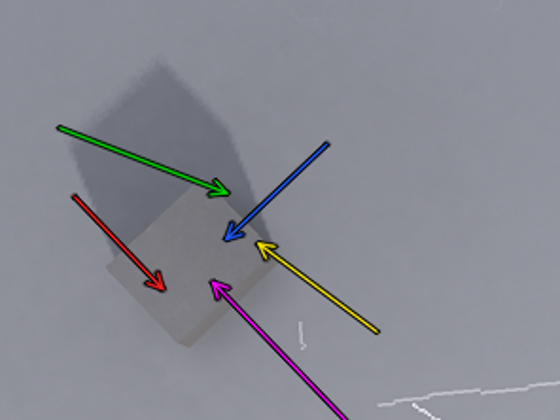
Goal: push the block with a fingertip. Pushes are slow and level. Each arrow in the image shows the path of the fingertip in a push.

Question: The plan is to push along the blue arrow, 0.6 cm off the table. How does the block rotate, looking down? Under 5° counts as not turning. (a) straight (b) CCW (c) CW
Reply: a
